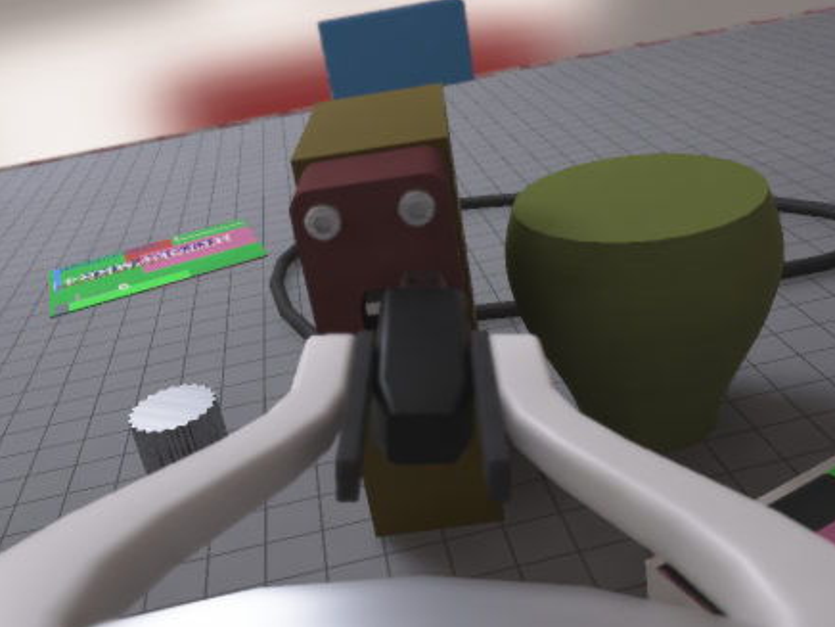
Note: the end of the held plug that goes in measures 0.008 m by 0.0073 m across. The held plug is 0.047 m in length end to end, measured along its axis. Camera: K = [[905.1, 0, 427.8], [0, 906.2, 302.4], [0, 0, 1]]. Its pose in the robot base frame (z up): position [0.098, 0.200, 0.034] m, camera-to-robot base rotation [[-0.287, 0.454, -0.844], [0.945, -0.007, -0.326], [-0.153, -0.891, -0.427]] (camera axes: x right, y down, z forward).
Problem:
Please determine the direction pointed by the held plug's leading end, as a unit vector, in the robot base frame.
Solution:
[-0.95, -0.30, 0.00]
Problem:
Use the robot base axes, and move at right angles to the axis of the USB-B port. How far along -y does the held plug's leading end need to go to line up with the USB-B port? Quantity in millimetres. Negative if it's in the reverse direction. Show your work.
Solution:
Move right ≈ -6.6 mm, along [-0.29, 0.93, -0.20]
Move to the far side ≈ 4.7 mm, along [0.06, -0.19, -0.98]
y: -6.6 × 0.93 + 4.7 × -0.19 = -7.0 mm
=> 7.0
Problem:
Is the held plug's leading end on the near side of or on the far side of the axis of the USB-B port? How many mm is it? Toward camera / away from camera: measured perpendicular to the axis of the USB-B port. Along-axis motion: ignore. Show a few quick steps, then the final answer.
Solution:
Leading end at (422, 286), USB-B port at (384, 309)
Gap along the axis ≈ 0.2 mm
Pushed straight in, it lands at (422, 286)
Its miss has a component of 24.2 px to the near side
Scale that way ≈ 5.19 px/mm
Offset = 24.2 / 5.19 = 4.7 mm
=> Near side, 4.7 mm
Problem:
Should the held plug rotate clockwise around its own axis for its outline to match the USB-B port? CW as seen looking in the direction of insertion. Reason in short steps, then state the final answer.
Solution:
Across its leading end, its midline runs from (399, 286) to (445, 286)
Matched to the USB-B port, that would run from (400, 290) to (445, 283)
So it's rolled about 9° clockwise
=> No
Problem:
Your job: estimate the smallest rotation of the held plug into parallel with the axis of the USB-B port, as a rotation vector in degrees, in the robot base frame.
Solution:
[0, 0, 0]
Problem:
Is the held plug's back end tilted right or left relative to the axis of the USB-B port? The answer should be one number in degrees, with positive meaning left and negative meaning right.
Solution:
0
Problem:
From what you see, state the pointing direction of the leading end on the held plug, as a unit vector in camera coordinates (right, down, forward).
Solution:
[-0.01, -0.43, 0.90]
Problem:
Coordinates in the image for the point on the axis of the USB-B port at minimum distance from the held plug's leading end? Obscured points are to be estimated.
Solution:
(384, 309)
